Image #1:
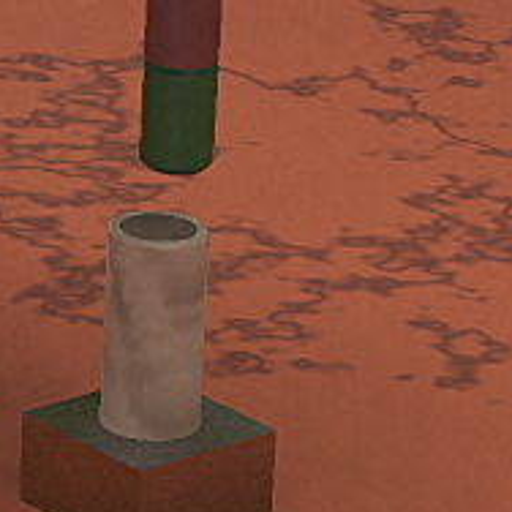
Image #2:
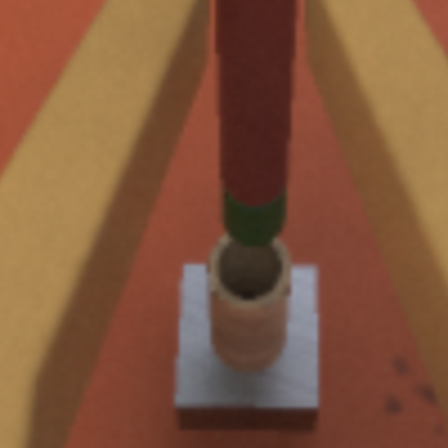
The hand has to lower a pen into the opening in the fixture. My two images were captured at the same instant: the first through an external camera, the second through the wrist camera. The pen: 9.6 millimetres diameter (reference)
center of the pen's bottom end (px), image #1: [175, 165]
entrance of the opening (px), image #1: [158, 227]
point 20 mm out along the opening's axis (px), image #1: [165, 79]
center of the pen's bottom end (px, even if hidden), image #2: [253, 219]
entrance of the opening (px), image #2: [249, 267]
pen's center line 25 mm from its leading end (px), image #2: [254, 136]
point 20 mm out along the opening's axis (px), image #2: [250, 208]
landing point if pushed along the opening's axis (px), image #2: [253, 246]
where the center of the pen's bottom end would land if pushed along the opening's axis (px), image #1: [172, 235]
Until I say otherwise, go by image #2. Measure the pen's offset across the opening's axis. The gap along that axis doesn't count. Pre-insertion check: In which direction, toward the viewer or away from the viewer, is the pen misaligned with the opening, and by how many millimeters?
Away from the viewer, 3 mm
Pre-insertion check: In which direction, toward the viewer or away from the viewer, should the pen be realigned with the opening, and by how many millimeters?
Toward the viewer, 3 mm
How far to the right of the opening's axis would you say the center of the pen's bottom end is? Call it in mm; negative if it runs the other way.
1
